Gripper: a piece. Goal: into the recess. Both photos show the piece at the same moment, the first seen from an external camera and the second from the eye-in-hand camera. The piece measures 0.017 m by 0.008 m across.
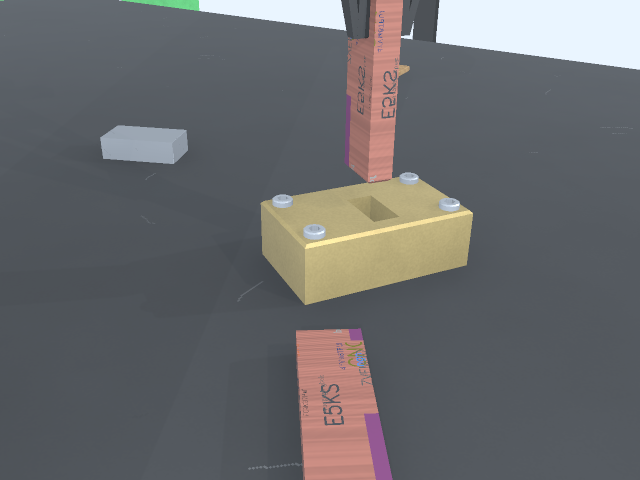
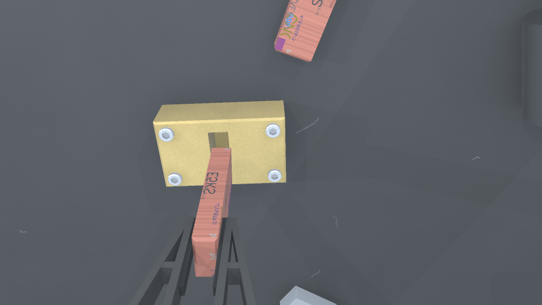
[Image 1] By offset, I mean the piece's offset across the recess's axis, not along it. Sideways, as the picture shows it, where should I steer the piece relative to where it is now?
Further right
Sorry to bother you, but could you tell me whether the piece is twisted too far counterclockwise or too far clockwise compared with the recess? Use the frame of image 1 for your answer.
Clockwise
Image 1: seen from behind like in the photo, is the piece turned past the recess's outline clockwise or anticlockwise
clockwise
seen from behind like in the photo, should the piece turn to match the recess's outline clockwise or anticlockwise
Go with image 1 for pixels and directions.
anticlockwise
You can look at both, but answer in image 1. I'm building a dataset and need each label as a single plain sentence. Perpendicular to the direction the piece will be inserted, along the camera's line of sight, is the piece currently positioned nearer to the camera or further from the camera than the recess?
It is positioned nearer to the camera.
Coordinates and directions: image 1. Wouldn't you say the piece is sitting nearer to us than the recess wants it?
Yes
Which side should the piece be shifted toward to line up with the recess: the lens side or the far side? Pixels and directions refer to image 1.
the far side
